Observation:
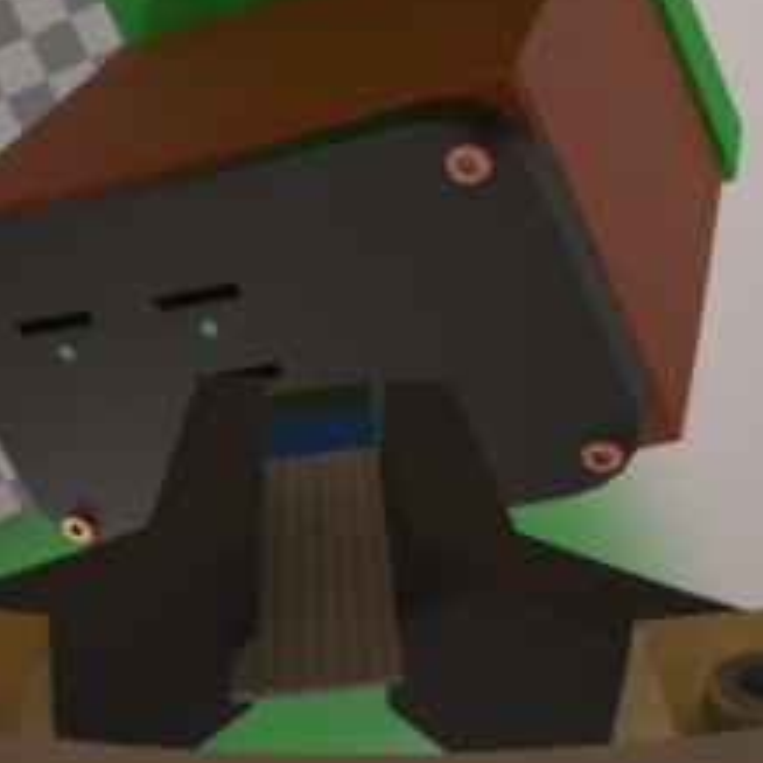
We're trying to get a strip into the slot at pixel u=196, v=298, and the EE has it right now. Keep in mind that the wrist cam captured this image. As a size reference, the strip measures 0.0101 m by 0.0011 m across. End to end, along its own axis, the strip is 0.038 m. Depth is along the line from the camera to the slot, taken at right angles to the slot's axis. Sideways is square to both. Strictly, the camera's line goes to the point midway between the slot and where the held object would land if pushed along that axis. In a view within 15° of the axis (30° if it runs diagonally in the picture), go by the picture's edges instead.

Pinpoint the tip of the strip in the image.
(308, 395)

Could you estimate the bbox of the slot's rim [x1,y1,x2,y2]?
[153, 283, 239, 311]

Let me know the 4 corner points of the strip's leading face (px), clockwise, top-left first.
(246, 397), (368, 381), (370, 392), (248, 408)

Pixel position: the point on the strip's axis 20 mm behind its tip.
(312, 530)

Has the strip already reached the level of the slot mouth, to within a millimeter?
No

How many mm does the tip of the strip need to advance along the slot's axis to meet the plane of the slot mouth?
30.8 mm

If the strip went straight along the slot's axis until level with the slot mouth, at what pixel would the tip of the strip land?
(407, 218)

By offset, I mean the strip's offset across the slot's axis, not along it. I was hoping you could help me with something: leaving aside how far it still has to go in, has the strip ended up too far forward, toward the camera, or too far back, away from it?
forward

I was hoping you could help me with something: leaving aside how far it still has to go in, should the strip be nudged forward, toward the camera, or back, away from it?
back

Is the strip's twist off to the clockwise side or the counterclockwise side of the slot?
clockwise

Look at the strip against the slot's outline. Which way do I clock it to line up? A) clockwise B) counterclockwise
B

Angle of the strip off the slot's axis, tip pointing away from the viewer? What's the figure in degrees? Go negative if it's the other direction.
+16.5

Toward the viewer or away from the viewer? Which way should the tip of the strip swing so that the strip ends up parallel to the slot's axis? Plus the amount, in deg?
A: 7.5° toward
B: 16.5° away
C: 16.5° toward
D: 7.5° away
C

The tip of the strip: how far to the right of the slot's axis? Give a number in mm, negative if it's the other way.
+14.0

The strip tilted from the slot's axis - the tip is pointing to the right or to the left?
Left

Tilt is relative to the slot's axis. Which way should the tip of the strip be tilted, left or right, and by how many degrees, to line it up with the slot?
Right, 13.4 degrees

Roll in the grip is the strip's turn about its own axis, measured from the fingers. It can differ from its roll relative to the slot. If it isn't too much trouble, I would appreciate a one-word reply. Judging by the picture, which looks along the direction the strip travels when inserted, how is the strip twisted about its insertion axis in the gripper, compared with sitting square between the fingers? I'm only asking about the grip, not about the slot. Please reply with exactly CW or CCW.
CCW
